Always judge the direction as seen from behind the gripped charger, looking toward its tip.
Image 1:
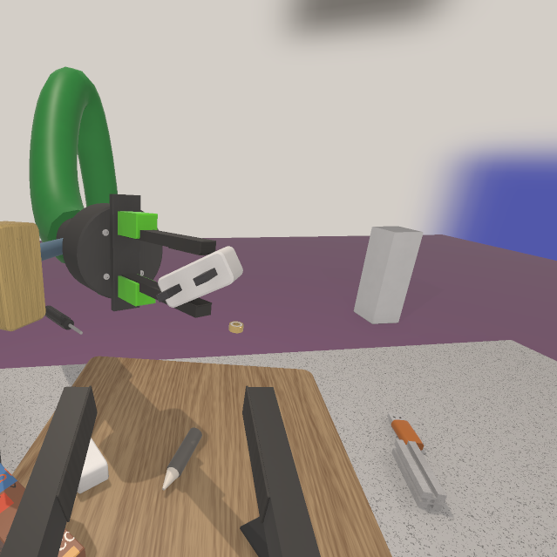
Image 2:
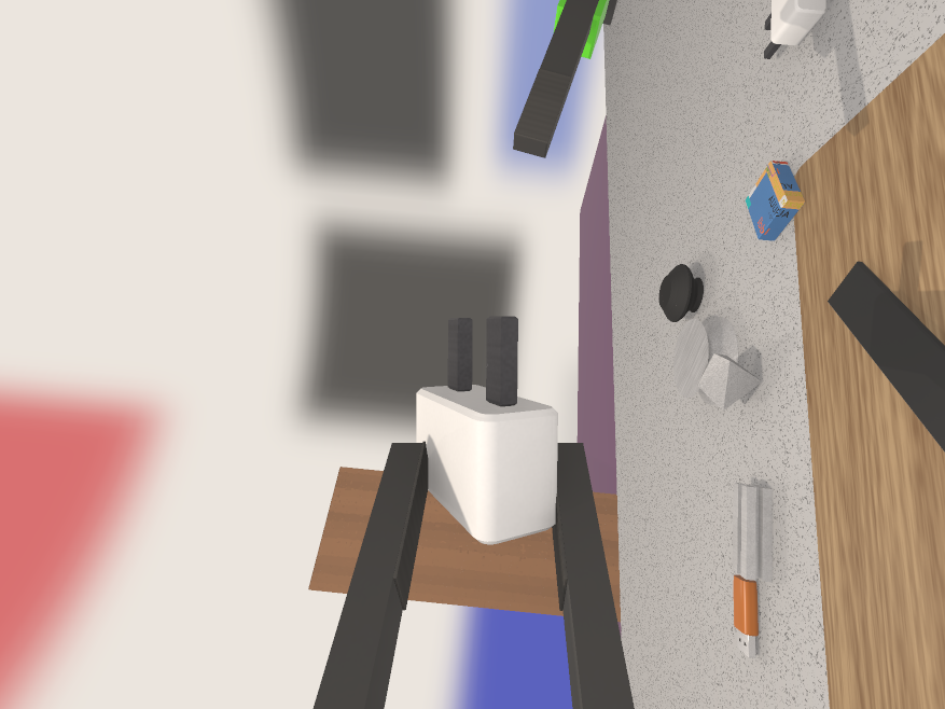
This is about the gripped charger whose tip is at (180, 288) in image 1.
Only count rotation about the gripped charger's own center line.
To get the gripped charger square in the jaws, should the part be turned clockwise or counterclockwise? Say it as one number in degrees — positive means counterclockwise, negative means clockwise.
30
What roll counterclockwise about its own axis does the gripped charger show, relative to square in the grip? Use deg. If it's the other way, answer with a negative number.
-30
